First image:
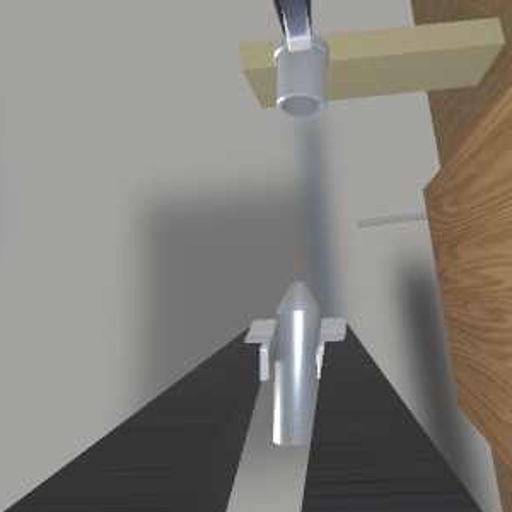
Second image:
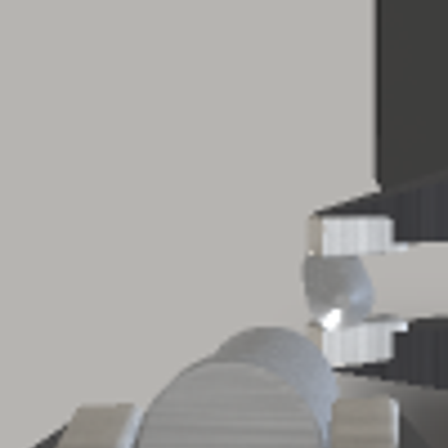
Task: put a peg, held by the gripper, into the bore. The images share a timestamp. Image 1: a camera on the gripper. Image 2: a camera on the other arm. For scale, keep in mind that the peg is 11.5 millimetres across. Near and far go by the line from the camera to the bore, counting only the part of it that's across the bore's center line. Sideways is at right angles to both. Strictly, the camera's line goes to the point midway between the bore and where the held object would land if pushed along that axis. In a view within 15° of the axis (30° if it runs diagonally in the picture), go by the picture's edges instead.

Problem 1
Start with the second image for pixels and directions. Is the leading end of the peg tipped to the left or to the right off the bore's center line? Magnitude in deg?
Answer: right, 7°
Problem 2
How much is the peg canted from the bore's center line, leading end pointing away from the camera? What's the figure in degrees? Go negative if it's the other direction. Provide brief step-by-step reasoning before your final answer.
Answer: Leading end at x=342, y=302
30 mm back along its center line: x=333, y=275
If it were straight, that would be at x=360, y=270
The difference has a component of 17.5 px further from the camera
At about 5.36 px/mm, that's 17.5 / 5.36 = 3.3 mm
Its rear end leans asin(3.3 / 30) = 6° that way, so its leading end points nearer to the camera
Final answer: -6
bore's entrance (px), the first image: x=301, y=106
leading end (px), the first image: x=298, y=281
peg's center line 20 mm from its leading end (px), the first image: x=297, y=363
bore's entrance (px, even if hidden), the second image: x=269, y=397
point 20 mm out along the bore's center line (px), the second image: x=294, y=355
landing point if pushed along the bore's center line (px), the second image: x=290, y=400
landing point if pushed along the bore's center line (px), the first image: x=300, y=103
